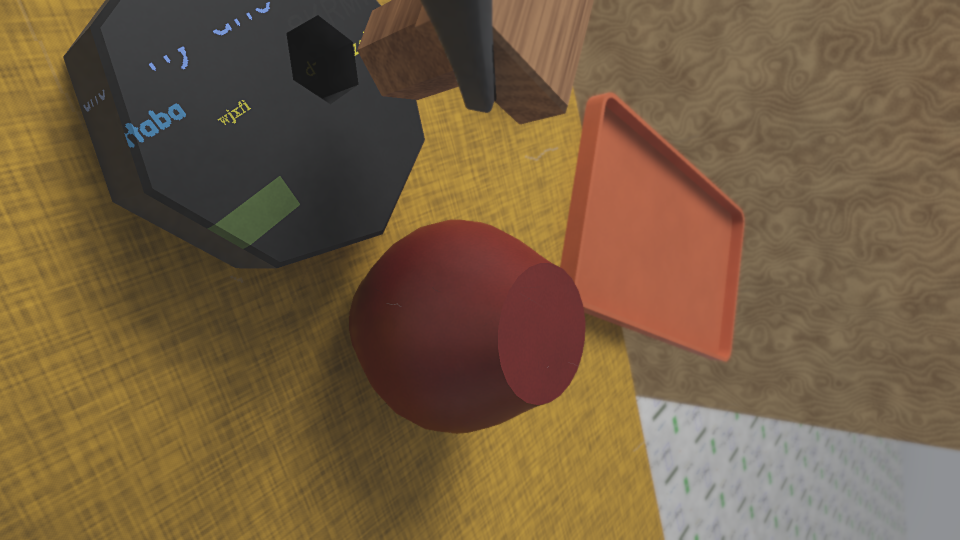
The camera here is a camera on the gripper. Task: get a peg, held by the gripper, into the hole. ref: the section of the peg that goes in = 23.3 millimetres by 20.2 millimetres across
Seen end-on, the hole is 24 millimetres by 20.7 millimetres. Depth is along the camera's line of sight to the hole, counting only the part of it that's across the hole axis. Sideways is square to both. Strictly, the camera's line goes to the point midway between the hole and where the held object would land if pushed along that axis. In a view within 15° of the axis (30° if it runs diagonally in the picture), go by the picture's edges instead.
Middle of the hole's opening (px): (324, 60)
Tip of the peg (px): (396, 56)
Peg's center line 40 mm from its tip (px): (520, 3)
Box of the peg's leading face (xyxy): [359, 11, 429, 99]
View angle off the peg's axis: 43°
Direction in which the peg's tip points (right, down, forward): [-0.73, 0.02, 0.69]
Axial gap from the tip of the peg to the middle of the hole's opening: 26.9 mm
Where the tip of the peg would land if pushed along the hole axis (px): (336, 80)
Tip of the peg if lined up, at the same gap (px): (383, 32)
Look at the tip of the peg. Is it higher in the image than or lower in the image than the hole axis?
Lower
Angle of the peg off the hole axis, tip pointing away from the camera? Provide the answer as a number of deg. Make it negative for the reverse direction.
-1
